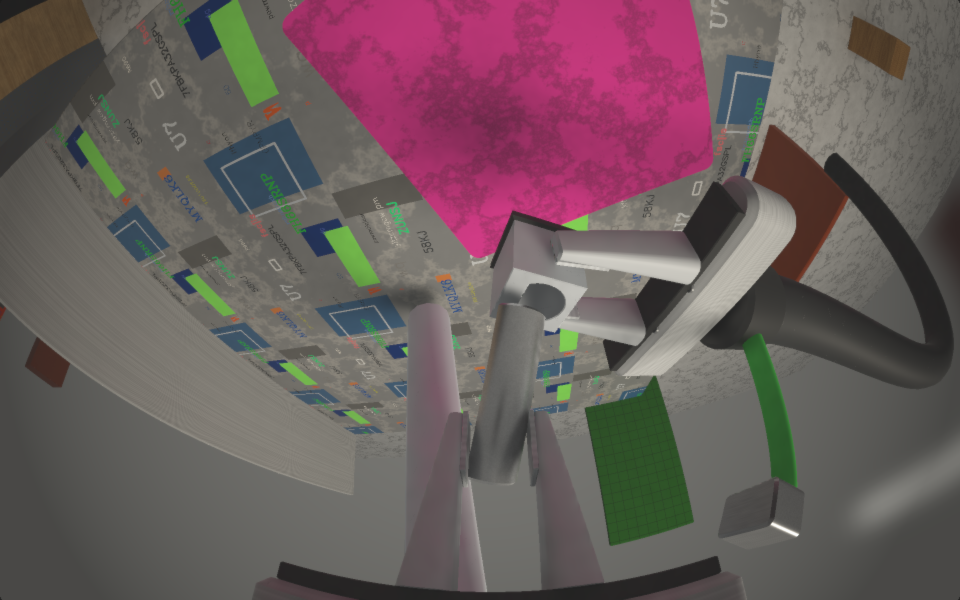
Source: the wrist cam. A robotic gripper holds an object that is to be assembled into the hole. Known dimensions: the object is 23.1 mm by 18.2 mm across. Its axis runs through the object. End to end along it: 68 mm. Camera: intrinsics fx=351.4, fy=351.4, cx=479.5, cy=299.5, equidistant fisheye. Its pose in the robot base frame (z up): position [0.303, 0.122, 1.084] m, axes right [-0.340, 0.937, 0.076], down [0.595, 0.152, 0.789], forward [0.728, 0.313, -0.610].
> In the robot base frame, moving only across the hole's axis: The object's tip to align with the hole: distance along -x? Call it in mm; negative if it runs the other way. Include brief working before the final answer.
Move right ≈ 7.8 mm, along [-0.43, 0.89, 0.16]
Move farther from the camera ≈ 1.2 mm, along [0.90, 0.43, 0.08]
x: 7.8 × -0.43 + 1.2 × 0.9 = -2.3 mm
Answer: +2.3

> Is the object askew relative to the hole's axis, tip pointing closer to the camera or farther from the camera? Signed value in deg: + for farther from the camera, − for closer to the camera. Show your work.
If it were straight, the object would be seen about 51° from end-on
It's seen about 74° from end-on
Its back end leans 74 - 51 = 23° farther from the camera, so its tip points closer to the camera
Answer: -23

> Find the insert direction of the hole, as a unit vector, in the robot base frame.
[0.00, 0.17, -0.98]

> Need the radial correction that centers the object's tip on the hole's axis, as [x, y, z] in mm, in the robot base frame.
[-2.3, 7.4, 1.3]

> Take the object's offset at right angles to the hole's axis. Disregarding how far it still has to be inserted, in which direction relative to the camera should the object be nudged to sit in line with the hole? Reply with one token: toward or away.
away

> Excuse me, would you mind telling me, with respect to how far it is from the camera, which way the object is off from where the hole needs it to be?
Too near the camera

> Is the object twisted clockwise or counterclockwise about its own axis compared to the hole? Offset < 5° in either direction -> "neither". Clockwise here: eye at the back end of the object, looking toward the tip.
counterclockwise

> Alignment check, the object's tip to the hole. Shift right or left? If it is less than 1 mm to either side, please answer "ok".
right

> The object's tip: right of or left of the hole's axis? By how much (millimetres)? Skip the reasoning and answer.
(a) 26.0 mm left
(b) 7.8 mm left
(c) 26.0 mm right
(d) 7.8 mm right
b
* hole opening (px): (536, 304)
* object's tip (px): (517, 311)
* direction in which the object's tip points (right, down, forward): [0.19, -0.94, 0.29]
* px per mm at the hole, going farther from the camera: 1.6
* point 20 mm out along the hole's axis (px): (537, 343)
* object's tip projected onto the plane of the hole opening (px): (517, 302)
